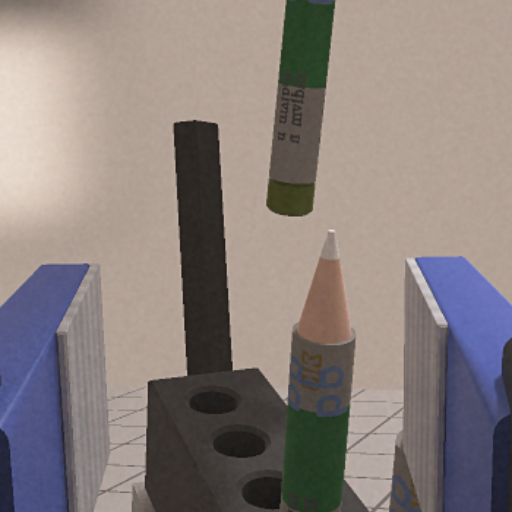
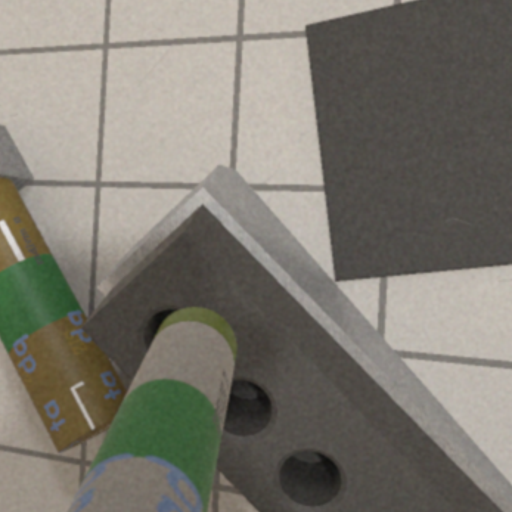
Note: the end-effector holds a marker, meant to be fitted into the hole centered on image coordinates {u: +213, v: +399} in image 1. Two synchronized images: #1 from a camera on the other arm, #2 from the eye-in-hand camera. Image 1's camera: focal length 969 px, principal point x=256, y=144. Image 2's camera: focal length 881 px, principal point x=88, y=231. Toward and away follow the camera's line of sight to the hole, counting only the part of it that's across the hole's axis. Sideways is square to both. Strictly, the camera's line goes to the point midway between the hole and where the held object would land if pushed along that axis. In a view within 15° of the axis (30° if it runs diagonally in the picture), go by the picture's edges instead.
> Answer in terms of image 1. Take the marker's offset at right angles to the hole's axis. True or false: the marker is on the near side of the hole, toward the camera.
False

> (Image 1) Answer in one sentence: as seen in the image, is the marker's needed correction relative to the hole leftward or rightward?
Its needed correction is leftward.

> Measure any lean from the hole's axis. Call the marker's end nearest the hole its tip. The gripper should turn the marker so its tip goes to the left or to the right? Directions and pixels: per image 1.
So the tip goes to the right.

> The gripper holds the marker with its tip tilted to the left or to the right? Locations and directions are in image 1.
The tip is tilted to the left.
